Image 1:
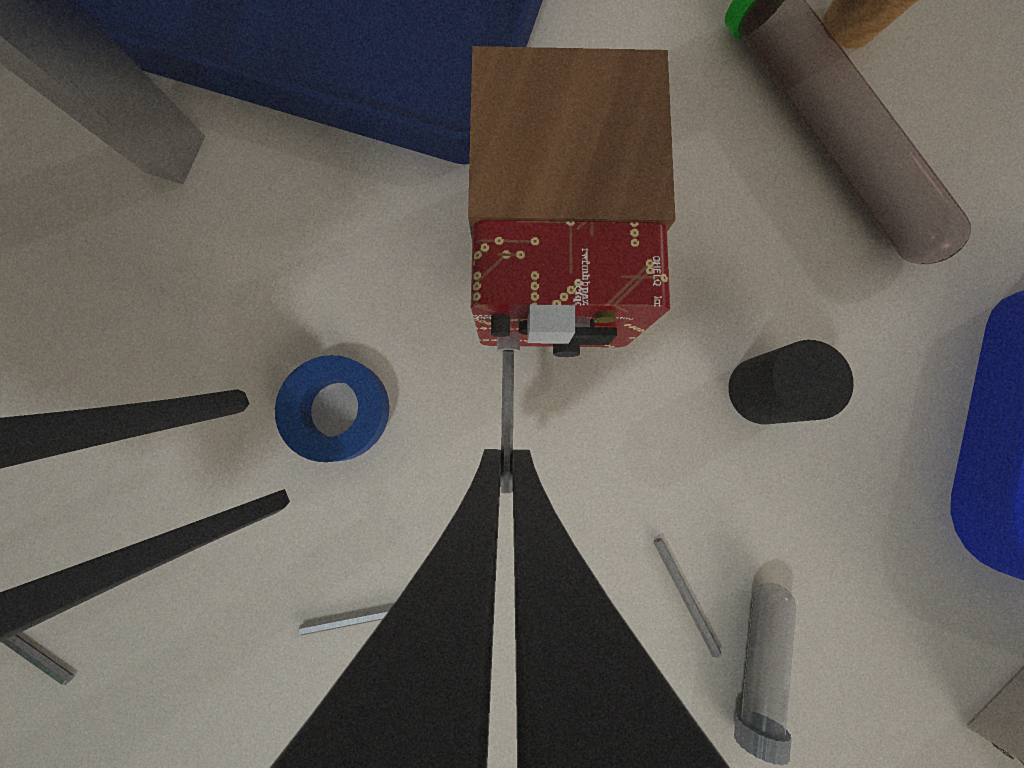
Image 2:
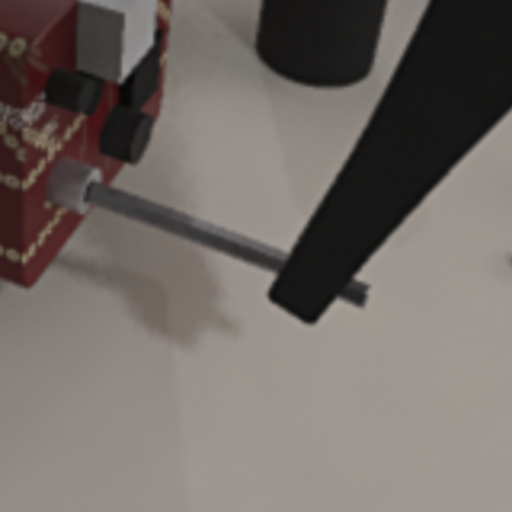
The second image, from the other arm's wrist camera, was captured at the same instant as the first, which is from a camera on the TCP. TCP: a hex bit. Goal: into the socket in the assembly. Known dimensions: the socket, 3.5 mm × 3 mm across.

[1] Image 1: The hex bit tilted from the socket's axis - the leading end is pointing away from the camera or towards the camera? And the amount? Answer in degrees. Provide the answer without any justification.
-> 0°
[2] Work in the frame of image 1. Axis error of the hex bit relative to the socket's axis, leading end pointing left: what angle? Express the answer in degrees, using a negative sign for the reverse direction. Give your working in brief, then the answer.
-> Leading end at (508, 351)
30 mm back along its center line: (506, 459)
If it were straight, that would be at (507, 459)
The difference has a component of 0.4 px left
At about 3.66 px/mm, that's 0.4 / 3.66 = 0.1 mm
Its tail end leans asin(0.1 / 30) = 0° that way
=> 0
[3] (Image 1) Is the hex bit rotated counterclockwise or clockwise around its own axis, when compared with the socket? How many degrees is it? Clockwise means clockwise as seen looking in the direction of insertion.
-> Unclear from this view: probably between 28° clockwise and 13° counterclockwise. I'd look again from closer, or from another side.
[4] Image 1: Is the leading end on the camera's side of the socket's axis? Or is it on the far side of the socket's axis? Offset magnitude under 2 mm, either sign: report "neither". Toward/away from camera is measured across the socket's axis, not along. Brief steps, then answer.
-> Image 1: leading end at (508, 351), socket at (508, 351)
Image 2: leading end at (90, 191), socket at (89, 191)
Let g be the gap along the axis, d the offset away from image 1's camera, and s the offset to the right in image 1
s ≈ 0.0 mm
In image 1 it looks 0.2 mm out along the axis: 0.98 g + 0.22 d = 0.2
In image 2 it looks 0.0 mm across the axis (down is positive): 0.72 d - 0.7 s = 0.0
Solving: g = 0.2 mm, d = 0.0 mm
=> neither
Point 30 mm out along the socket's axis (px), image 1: (507, 458)
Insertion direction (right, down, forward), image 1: [0.01, -0.99, 0.14]
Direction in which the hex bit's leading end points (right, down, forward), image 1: [0.01, -0.99, 0.14]
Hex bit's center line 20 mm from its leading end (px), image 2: (230, 243)
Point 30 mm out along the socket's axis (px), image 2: (301, 270)
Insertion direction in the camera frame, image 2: [-0.89, -0.39, 0.24]
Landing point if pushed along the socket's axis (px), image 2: (89, 191)
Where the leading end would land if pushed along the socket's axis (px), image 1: (508, 351)
